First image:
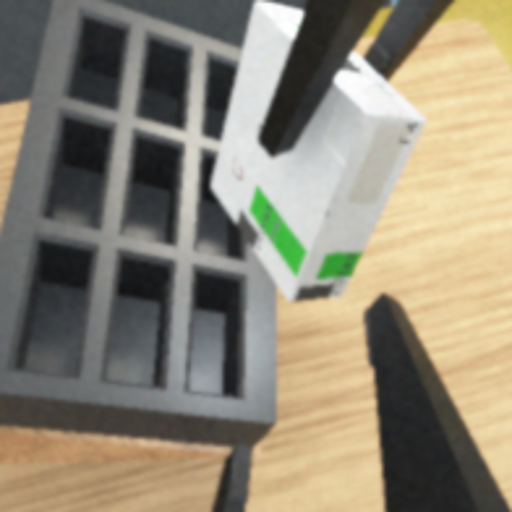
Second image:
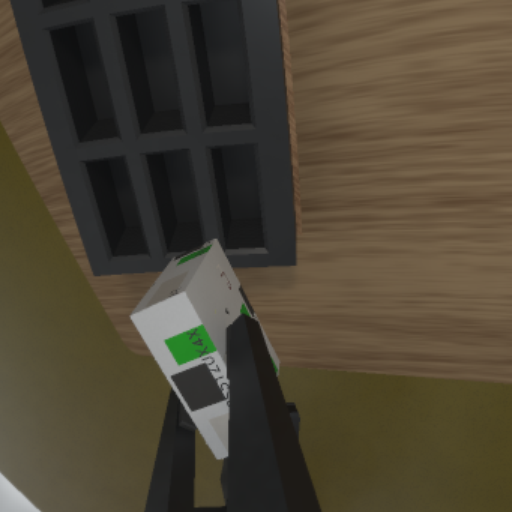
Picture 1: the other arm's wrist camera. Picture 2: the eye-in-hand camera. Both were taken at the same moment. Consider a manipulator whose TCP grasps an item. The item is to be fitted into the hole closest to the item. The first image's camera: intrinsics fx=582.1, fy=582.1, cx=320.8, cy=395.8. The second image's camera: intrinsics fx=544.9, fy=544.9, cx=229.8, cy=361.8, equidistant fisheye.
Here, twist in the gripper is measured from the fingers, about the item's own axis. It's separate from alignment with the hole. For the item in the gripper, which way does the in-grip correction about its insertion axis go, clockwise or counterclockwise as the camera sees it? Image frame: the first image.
counterclockwise
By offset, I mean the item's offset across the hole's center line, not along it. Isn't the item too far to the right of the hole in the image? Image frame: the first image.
Yes
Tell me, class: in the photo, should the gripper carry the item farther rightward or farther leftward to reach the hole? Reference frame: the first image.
It should carry it farther leftward.
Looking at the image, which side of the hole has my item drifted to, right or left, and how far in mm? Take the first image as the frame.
Right, 3.2 mm
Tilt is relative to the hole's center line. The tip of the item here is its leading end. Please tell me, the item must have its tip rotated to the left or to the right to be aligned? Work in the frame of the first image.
To the left.
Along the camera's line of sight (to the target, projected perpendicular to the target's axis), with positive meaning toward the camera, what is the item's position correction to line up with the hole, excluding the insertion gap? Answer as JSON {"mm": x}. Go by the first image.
{"mm": -6.2}
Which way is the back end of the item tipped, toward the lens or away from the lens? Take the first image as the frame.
Away from the lens
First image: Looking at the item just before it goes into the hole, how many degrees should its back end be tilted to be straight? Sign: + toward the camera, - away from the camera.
+16.1°
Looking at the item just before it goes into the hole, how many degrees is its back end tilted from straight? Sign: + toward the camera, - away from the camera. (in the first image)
-16.1°
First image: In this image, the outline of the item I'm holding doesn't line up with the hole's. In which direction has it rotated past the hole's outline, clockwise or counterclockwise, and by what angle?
Counterclockwise, 21.8°.
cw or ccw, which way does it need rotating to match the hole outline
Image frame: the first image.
cw
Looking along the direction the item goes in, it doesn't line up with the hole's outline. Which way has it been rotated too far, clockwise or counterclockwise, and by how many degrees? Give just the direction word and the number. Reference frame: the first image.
counterclockwise 21.8
